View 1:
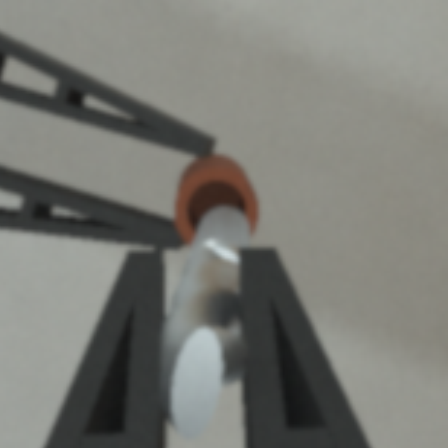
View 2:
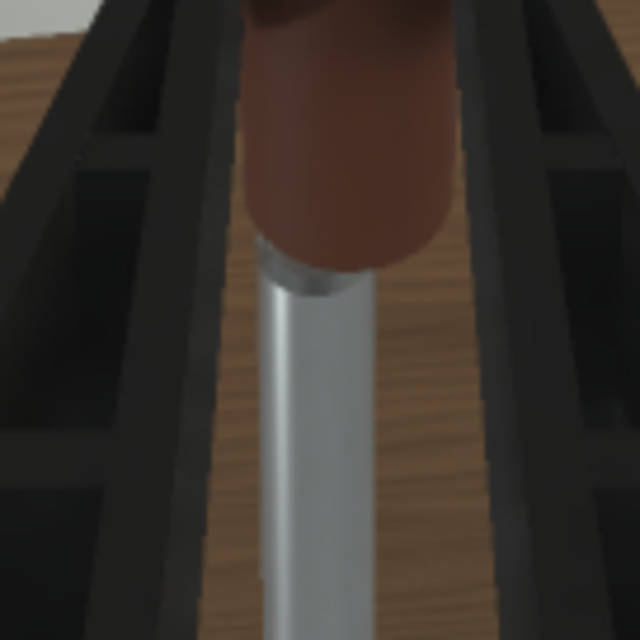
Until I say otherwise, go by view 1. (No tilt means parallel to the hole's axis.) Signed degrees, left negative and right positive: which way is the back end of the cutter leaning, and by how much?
-2°
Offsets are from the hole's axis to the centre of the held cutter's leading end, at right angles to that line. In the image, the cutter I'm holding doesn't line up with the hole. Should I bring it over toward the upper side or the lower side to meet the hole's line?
upper
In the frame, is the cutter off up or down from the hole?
down
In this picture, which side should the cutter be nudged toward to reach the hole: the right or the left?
It should be nudged toward the left.
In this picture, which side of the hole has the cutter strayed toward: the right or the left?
It has strayed toward the right.
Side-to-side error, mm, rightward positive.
1 mm
